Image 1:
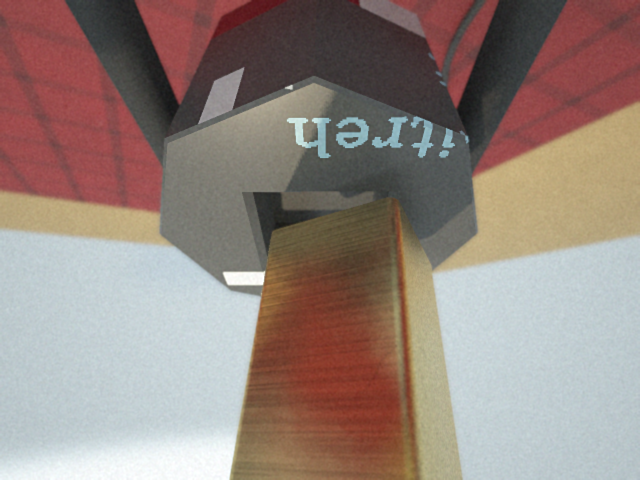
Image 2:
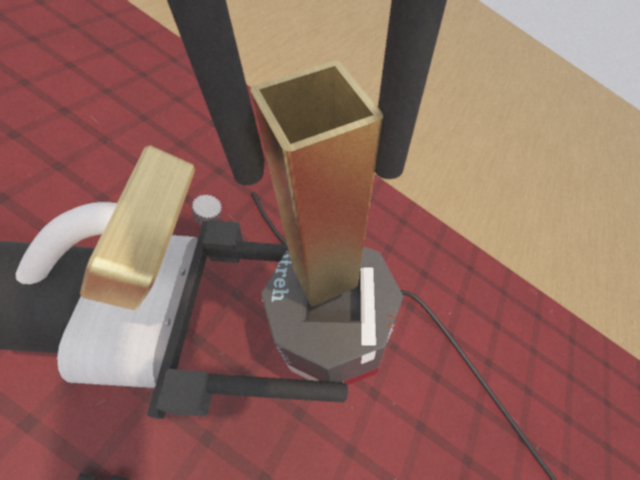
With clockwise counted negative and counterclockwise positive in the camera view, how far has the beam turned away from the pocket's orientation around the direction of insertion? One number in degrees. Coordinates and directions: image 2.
+27°
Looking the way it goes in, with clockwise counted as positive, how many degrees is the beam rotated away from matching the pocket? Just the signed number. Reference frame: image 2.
-27
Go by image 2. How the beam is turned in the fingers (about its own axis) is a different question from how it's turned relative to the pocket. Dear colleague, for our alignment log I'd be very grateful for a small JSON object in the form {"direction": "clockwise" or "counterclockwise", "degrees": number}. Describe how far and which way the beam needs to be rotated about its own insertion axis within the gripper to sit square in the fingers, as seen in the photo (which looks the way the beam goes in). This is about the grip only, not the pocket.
{"direction": "clockwise", "degrees": 23}
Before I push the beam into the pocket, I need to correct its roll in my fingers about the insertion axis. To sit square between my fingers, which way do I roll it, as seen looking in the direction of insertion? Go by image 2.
Clockwise
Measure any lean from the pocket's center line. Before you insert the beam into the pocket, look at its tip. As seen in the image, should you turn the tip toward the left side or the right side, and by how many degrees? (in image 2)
The right side, 2 degrees
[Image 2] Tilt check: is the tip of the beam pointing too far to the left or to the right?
left
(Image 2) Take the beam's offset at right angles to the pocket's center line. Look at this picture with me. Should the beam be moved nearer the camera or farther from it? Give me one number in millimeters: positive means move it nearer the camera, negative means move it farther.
+9 mm
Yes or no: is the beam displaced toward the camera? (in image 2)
No
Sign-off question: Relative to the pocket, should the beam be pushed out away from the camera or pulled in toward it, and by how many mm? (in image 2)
In toward the camera, 9 mm
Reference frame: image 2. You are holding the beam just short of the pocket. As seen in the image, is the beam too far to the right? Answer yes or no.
No
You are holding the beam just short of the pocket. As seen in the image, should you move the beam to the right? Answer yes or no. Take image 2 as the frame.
Yes
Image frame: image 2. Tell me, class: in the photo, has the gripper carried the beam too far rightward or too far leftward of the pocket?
It has carried it too far leftward.
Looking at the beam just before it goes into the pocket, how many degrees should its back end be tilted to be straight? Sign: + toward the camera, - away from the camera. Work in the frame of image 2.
-3°
